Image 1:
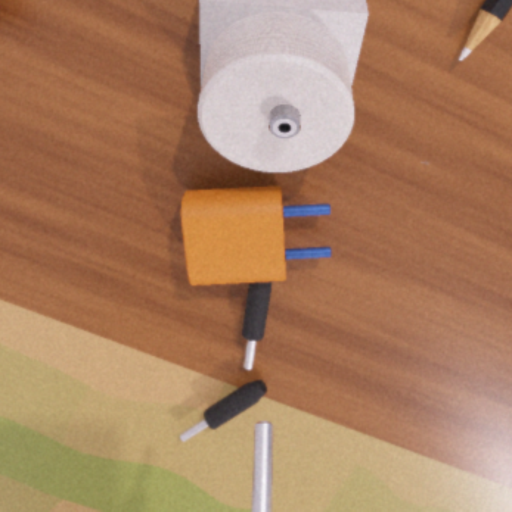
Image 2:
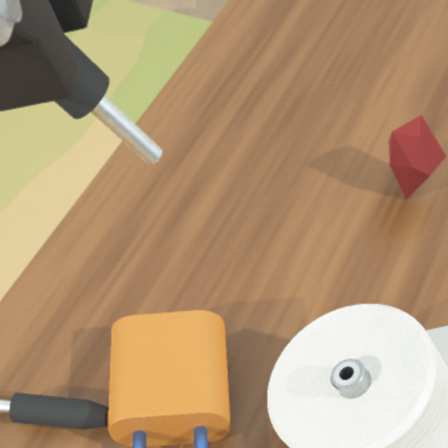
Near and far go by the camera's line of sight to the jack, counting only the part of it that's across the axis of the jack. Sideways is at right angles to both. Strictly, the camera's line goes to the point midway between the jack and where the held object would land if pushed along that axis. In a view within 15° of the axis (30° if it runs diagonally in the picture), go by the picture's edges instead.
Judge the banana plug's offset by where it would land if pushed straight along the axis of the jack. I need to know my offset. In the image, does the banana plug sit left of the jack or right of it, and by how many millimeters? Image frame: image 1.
Left of it, 3 mm
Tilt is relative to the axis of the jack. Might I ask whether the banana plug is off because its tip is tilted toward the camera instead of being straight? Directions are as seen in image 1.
Yes
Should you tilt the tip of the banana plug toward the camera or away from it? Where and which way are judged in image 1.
away
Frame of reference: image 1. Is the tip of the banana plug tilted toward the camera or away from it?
toward
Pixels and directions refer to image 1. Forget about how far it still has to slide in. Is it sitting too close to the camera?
No
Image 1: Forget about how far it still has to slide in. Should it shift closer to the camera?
Yes
